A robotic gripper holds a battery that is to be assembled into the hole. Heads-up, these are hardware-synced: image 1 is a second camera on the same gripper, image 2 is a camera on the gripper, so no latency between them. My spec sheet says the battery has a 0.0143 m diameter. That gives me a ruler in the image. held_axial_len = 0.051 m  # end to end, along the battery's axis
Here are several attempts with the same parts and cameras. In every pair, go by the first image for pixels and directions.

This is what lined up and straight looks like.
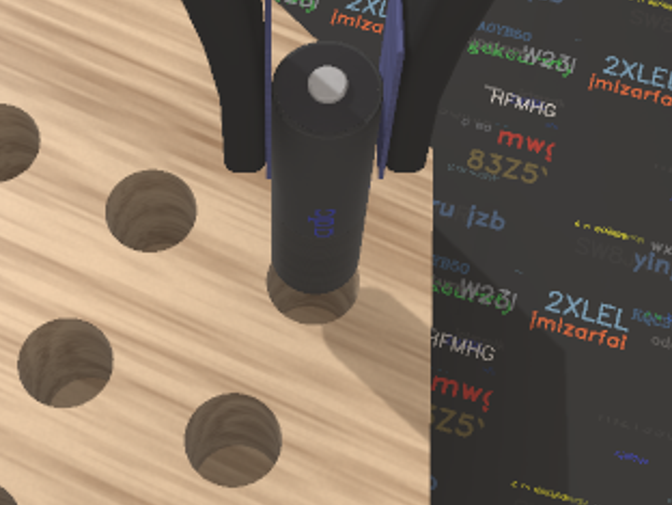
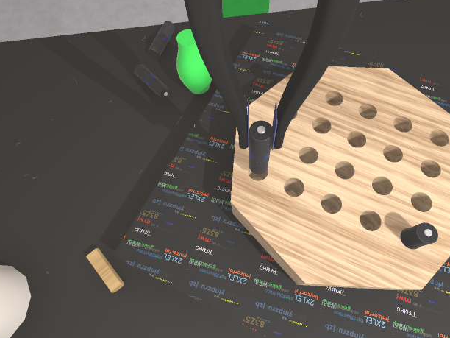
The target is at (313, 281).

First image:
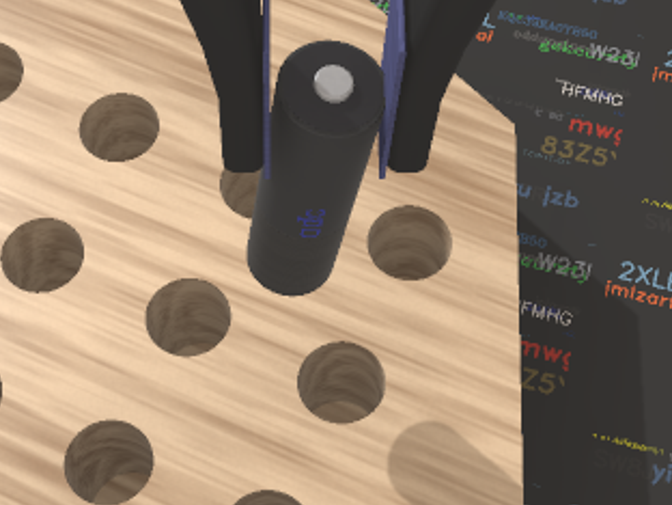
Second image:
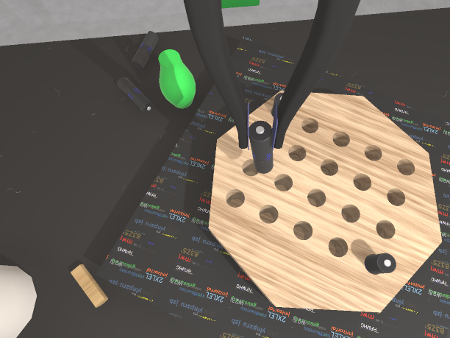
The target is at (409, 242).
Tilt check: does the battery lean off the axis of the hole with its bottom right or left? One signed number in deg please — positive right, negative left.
-8
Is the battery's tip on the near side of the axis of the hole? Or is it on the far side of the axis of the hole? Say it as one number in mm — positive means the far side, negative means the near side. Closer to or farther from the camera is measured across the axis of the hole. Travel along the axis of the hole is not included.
-19.4
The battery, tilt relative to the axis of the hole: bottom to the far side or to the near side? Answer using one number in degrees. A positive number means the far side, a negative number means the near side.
2
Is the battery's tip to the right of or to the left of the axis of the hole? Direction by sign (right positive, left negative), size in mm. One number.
-20.5
